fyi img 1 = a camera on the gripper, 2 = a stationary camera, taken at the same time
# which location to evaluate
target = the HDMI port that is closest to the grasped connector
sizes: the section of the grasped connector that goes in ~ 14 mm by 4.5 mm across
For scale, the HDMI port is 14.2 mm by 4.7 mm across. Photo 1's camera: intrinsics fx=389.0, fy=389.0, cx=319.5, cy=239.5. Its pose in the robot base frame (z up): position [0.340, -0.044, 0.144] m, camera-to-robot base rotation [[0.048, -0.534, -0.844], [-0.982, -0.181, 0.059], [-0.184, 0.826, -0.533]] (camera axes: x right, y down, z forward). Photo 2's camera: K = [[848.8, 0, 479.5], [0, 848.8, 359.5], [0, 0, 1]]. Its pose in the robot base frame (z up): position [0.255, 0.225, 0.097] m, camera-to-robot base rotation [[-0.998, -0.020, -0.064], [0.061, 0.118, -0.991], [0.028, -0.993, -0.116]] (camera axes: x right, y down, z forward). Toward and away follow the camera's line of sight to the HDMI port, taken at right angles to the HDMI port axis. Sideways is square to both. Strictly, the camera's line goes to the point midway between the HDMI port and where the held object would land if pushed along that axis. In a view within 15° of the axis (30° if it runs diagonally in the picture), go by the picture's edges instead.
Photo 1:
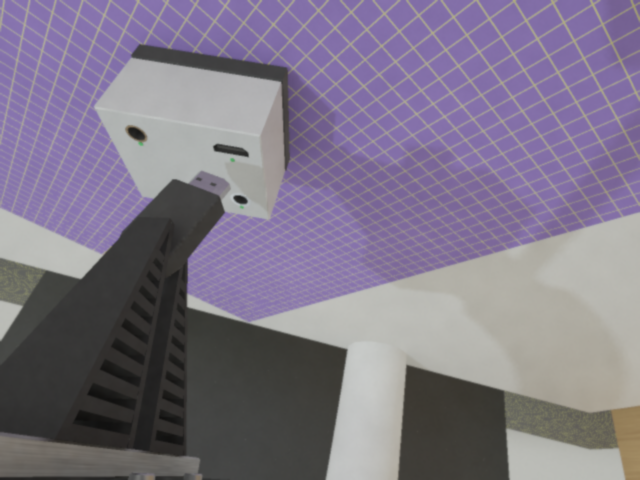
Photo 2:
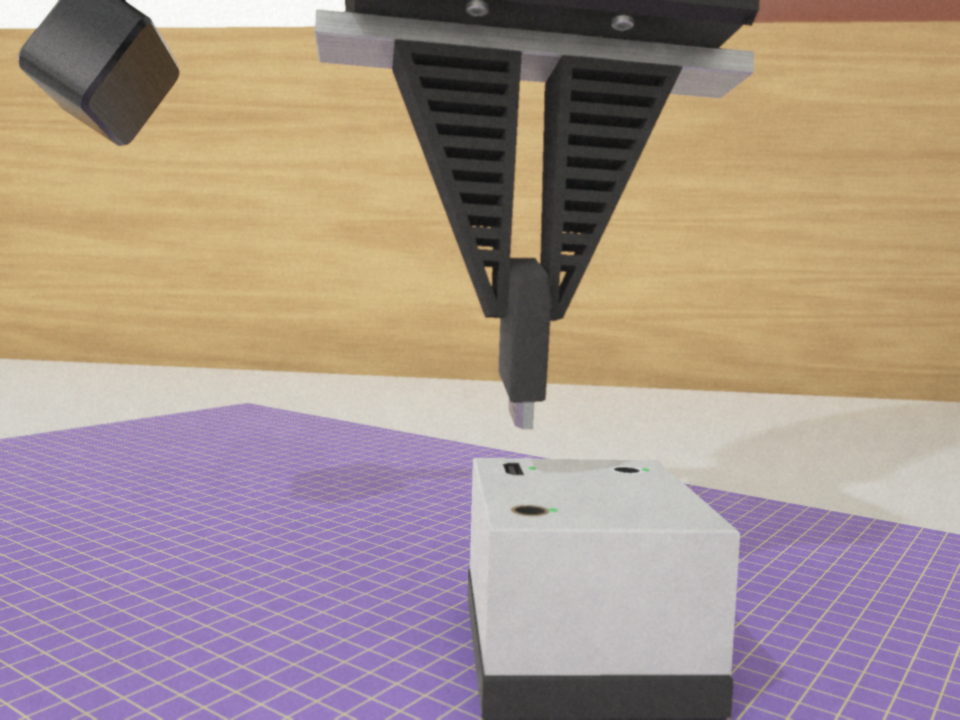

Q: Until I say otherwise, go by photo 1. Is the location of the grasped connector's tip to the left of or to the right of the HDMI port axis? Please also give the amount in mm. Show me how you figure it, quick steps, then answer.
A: Tip at (214, 178), HDMI port at (230, 150)
Gap along the axis ≈ 14.1 mm
Pushed straight in, it lands at (226, 151)
Its miss has a component of 3.4 px left
Scale that way ≈ 2.71 px/mm
Offset = 3.4 / 2.71 = 1.3 mm
So: left, 1.3 mm
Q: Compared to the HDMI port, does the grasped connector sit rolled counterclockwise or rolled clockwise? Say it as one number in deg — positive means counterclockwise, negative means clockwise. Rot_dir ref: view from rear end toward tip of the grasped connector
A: 4
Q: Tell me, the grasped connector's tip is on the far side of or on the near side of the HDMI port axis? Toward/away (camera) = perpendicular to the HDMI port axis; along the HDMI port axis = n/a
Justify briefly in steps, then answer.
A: Photo 1: tip at (214, 178), HDMI port at (230, 150)
Photo 2: tip at (519, 418), HDMI port at (512, 468)
Let g be the gap along the axis, d the offset away from photo 1's camera, and s the offset to the right in photo 1
s ≈ -1.3 mm
In photo 1 it looks 11.9 mm out along the axis: 0.76 g + 0.65 d = 11.9
In photo 2 it looks 1.3 mm across the axis (right is positive): 0.95 d + 0.31 s = 1.3
Solving: g = 14.1 mm, d = 1.8 mm
So: far side
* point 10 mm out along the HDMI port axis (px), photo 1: (222, 169)
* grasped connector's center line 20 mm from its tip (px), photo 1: (180, 216)
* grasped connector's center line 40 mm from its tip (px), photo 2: (526, 271)
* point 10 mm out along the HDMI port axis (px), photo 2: (514, 431)
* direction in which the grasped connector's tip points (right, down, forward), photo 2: [-0.02, 0.93, 0.38]
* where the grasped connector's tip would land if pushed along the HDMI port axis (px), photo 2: (517, 470)
